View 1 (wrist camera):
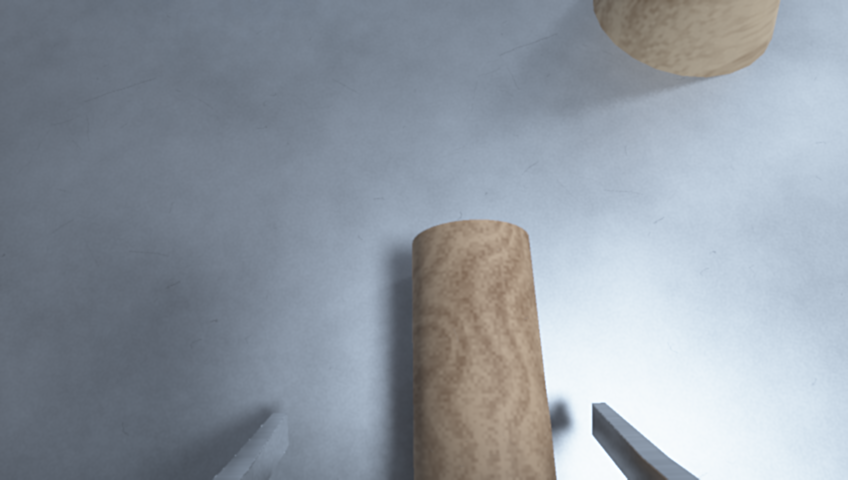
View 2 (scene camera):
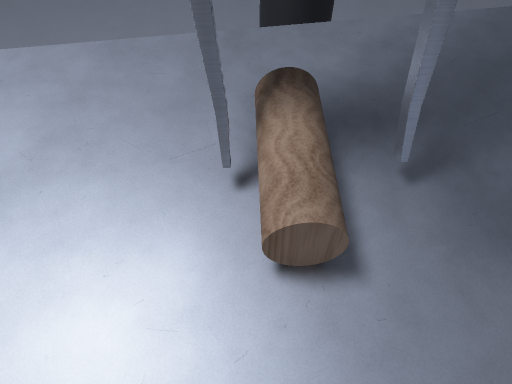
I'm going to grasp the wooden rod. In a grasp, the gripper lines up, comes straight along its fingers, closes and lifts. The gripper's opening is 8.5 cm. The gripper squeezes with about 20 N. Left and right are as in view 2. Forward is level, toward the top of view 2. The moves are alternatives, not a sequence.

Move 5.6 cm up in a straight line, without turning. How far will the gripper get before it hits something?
All the way

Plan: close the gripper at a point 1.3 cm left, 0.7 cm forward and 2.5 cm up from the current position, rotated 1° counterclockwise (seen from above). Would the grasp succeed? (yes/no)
no

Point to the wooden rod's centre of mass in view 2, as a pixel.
[294, 158]

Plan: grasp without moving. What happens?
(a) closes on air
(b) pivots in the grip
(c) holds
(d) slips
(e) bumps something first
c

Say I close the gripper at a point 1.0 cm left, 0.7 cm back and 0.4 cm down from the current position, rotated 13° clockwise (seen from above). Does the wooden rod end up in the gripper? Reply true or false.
true

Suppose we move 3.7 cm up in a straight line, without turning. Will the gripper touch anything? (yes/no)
no

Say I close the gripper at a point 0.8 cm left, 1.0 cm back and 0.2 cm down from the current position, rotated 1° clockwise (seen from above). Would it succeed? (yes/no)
yes

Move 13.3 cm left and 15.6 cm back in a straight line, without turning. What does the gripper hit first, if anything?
The wooden rod

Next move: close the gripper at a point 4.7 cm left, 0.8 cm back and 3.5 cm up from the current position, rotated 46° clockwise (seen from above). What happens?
The fingers miss it, and close on air.
